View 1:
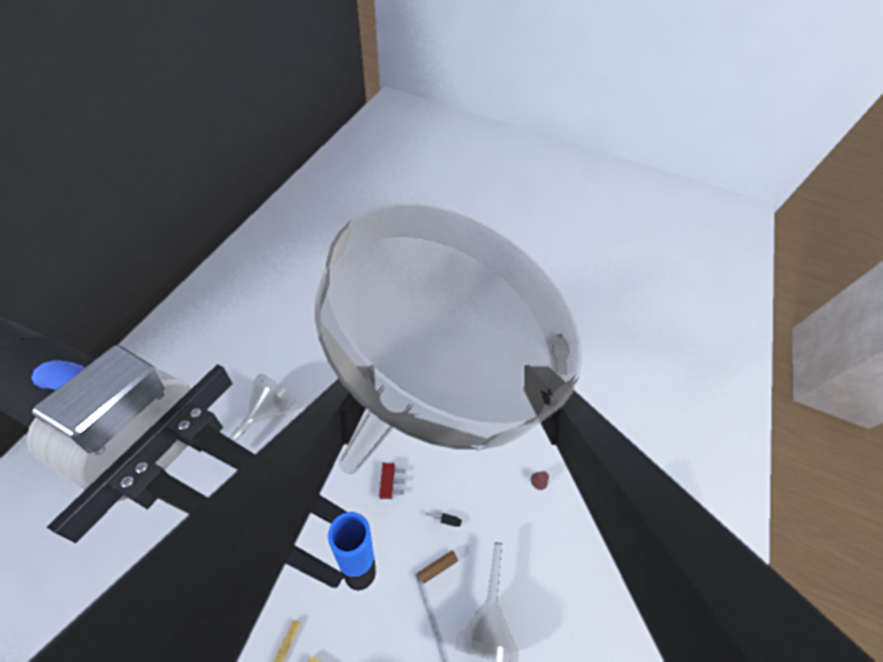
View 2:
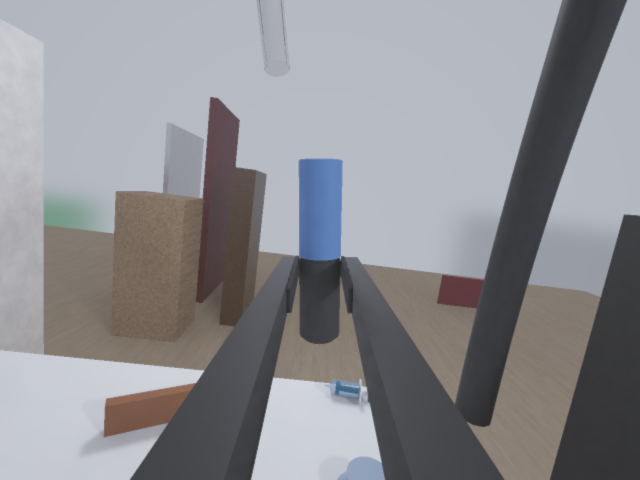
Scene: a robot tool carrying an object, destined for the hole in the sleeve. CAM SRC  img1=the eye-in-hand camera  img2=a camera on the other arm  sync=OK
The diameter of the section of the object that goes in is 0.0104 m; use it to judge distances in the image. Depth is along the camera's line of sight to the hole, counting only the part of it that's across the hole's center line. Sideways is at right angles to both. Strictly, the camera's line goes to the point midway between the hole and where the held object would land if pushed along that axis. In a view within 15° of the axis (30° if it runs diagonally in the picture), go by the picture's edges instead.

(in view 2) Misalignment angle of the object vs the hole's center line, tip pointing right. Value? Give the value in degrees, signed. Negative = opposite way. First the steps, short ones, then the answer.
Tip at [277, 68]
20 mm back along its center line: [271, 14]
If it were straight, that would be at [276, 0]
The difference has a component of 6.2 px left
At about 3.07 px/mm, that's 6.2 / 3.07 = 2.0 mm
Its tail end leans asin(2.0 / 20) = 6° that way, so its tip points right
=> 6
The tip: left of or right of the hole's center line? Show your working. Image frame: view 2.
Tip at [277, 68], hole at [320, 159]
Gap along the axis ≈ 28.6 mm
Pushed straight in, it lands at [278, 158]
Its miss has a component of 42.0 px left
Scale that way ≈ 2.81 px/mm
Offset = 42.0 / 2.81 = 14.9 mm
=> Left
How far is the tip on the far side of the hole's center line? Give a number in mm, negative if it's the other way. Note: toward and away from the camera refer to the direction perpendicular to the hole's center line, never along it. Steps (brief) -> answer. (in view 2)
View 2: tip at [277, 68], hole at [320, 159]
View 1: tip at [350, 462], hole at [349, 533]
Let g be the gap along the axis, d the offset away from view 2's camera, and s the offset to the right in view 2
s ≈ -14.9 mm
In view 2 it looks 29.0 mm out along the axis: 1.0 g - 0.06 d = 29.0
In view 1 it looks 6.8 mm across the axis (right is positive): 0.7 d - 0.71 s = 6.8
Solving: g = 28.7 mm, d = -5.4 mm
=> -5.4
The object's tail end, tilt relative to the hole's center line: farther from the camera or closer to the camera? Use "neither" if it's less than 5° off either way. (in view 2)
Farther
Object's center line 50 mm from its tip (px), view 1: [395, 397]
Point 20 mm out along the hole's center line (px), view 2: [321, 101]
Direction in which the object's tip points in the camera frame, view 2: [0.11, 0.99, -0.12]
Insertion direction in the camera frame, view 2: [-0.01, 0.98, 0.18]
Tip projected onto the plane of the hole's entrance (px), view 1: [355, 491]
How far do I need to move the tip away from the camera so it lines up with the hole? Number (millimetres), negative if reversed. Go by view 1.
-14.8
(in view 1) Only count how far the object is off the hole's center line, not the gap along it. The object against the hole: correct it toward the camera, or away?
toward the camera
